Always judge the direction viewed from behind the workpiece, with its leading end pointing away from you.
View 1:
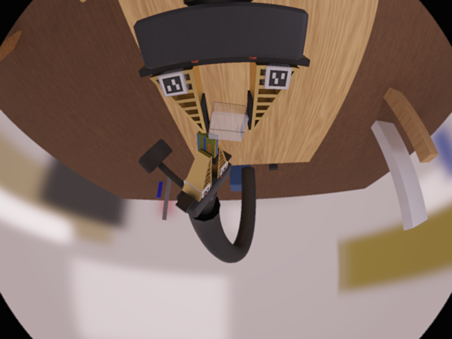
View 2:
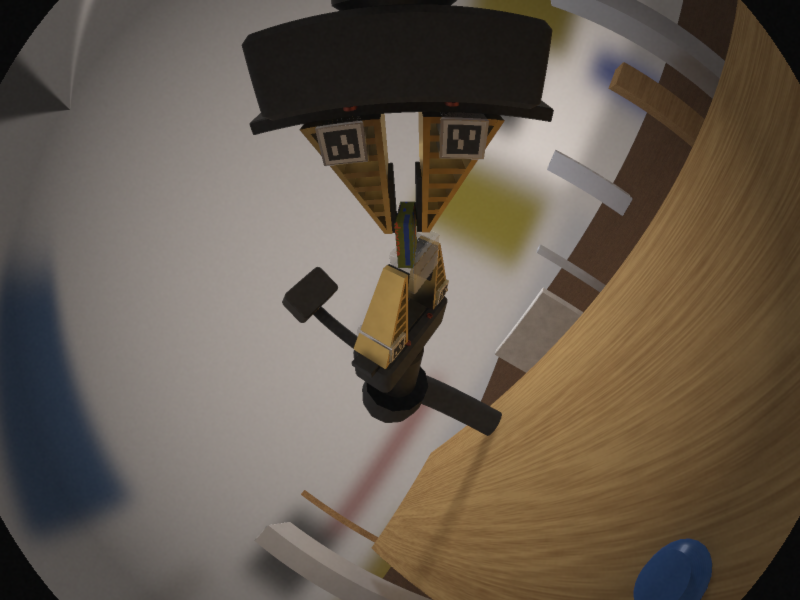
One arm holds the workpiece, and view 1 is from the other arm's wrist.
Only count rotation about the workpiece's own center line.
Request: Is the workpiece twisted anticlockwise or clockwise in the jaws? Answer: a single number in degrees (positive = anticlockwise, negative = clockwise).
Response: -7
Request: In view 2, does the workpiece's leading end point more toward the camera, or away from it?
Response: Away
